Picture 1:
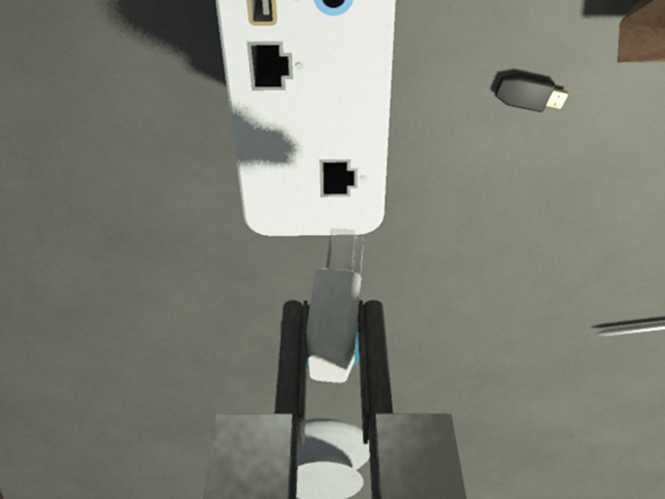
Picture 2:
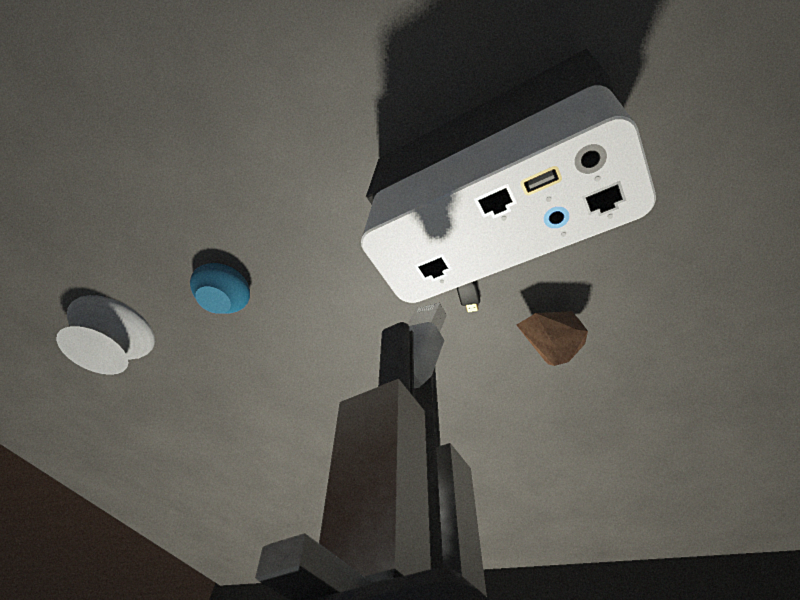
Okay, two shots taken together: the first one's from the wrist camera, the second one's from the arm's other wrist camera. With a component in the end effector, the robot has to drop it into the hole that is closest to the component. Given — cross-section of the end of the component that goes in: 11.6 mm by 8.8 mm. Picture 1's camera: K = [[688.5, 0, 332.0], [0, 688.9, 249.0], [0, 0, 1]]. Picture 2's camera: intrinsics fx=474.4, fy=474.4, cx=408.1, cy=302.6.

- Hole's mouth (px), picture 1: (335, 178)
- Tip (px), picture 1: (343, 241)
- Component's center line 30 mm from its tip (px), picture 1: (331, 338)
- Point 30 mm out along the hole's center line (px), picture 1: (336, 246)
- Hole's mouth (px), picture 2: (433, 267)
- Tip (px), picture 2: (431, 311)
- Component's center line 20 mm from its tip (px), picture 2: (416, 344)
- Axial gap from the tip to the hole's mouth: 28 mm
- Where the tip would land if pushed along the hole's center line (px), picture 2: (434, 270)
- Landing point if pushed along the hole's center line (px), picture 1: (341, 179)

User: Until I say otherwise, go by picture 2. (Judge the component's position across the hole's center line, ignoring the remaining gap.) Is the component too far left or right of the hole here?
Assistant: right

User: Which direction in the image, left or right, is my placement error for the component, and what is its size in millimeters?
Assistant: Right, 1 mm

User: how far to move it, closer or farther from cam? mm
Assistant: closer, 2 mm

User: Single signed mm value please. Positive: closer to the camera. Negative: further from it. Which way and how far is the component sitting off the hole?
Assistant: -2

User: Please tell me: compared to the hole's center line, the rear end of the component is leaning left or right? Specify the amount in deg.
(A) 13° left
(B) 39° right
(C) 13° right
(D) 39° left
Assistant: A

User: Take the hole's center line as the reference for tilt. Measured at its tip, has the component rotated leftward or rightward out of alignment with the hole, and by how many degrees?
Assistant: Rightward, 13°
